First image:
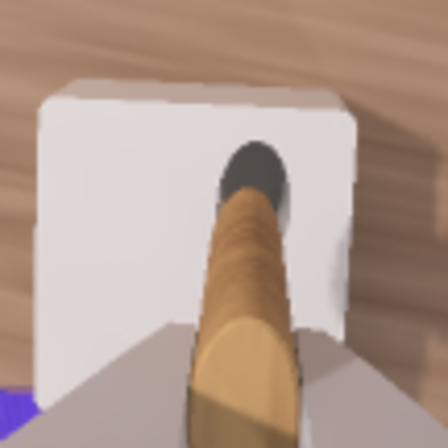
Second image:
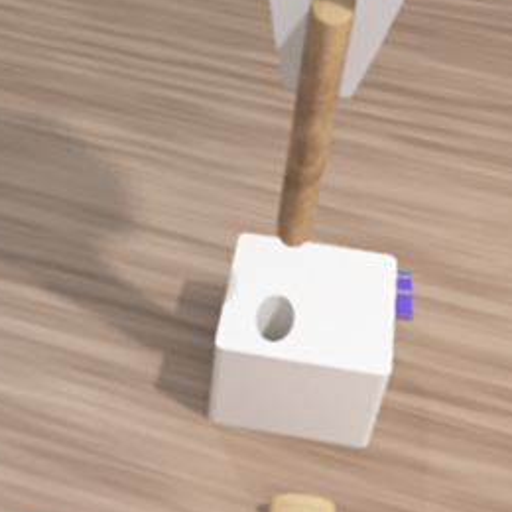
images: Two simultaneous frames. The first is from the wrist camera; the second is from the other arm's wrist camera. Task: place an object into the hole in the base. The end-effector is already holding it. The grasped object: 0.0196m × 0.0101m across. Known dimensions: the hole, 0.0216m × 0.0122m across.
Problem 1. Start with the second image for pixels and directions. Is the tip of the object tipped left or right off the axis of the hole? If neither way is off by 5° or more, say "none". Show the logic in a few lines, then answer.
Tip at (294, 227)
50 mm back along its center line: (323, 60)
If it were straight, that would be at (323, 60)
The difference has a component of 0.0 px left
At about 4.23 px/mm, that's 0.0 / 4.23 = 0.0 mm
Its tail end leans asin(0.0 / 50) = 0° that way
Answer: none
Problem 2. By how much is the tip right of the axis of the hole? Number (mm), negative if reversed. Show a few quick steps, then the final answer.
Tip at (294, 227), hole at (275, 317)
Gap along the axis ≈ 34.7 mm
Pushed straight in, it lands at (279, 316)
Its miss has a component of 3.8 px right
Scale that way ≈ 3.29 px/mm
Offset = 3.8 / 3.29 = 1.2 mm
Answer: 1.2
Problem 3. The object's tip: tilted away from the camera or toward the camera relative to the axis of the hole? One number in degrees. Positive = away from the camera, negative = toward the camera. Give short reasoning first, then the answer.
If it were straight, the object would be seen about 52° from end-on
It's seen about 52° from end-on
Its tail end leans 52 - 52 = 0°
Answer: 0
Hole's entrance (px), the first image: (253, 206)
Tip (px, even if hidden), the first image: (245, 258)
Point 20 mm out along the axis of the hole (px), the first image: (254, 231)
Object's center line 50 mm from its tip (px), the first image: (244, 373)
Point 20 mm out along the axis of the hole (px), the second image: (283, 268)
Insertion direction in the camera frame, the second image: [-0.05, 0.66, 0.75]
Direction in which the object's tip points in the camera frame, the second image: [-0.05, 0.66, 0.75]
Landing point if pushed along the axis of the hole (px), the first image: (246, 209)
